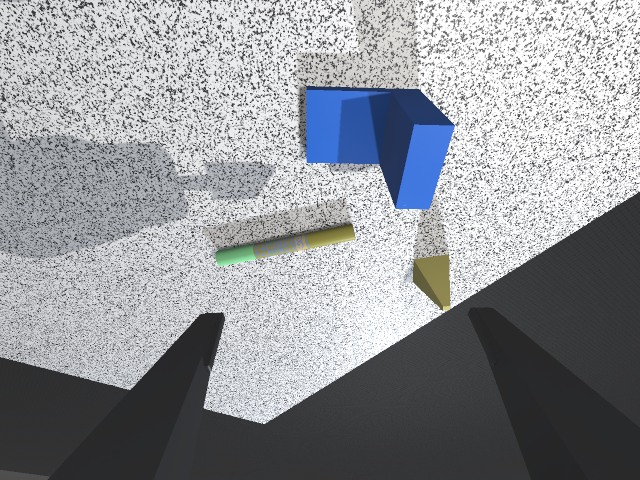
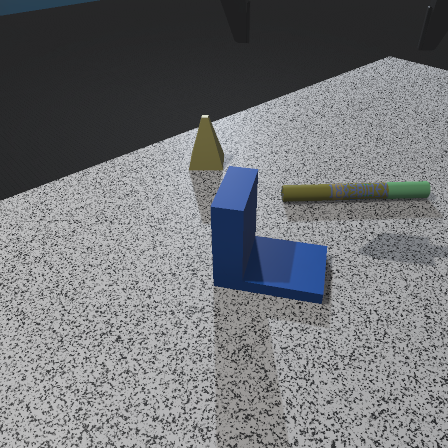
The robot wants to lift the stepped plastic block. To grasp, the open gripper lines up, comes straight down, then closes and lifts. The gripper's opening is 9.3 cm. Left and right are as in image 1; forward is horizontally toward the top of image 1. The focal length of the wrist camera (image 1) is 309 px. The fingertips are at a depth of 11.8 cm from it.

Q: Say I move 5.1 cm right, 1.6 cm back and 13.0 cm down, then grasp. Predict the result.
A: It's held firmly, and lifts cleanly.

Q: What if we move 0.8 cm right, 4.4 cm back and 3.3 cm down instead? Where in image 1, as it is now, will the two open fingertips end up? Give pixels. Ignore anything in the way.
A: (268, 314) and (436, 311)

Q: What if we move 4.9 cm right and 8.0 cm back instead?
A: (344, 403) and (513, 399)

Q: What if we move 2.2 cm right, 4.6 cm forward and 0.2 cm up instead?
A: (267, 219) and (597, 212)

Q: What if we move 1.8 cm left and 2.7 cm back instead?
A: (194, 353) and (408, 348)

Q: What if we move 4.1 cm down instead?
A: (243, 245) and (435, 241)

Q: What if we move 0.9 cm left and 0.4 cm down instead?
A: (203, 307) and (441, 302)

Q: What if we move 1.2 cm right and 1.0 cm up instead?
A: (251, 338) and (513, 333)
